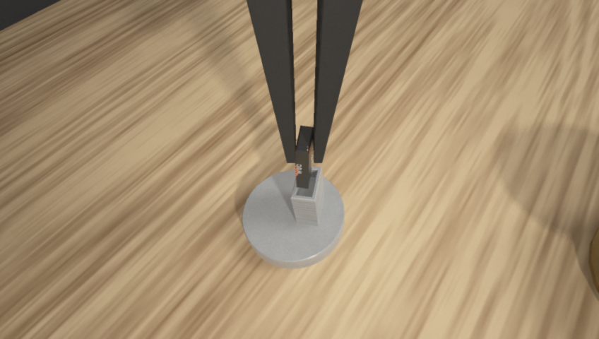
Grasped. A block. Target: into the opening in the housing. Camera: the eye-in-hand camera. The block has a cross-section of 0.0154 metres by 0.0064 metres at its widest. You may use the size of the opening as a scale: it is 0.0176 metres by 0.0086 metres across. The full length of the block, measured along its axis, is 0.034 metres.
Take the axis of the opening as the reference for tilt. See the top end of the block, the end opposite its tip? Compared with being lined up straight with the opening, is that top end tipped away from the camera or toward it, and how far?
Toward the camera, 5 degrees.
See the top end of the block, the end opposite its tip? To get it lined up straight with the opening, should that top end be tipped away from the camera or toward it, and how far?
Away from the camera, 5 degrees.
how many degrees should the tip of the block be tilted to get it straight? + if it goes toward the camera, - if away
+5°
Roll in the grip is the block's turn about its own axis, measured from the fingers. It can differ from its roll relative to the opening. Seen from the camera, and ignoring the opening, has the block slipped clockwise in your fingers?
Yes
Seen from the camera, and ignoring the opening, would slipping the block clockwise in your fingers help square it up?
No
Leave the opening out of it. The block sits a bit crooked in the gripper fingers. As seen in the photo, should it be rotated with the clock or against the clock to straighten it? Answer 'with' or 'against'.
against
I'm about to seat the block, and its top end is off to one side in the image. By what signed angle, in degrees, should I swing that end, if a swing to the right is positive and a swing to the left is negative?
-5°
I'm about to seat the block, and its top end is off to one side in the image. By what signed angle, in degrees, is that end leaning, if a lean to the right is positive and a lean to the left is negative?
5°
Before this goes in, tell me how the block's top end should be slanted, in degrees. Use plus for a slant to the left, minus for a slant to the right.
+5°
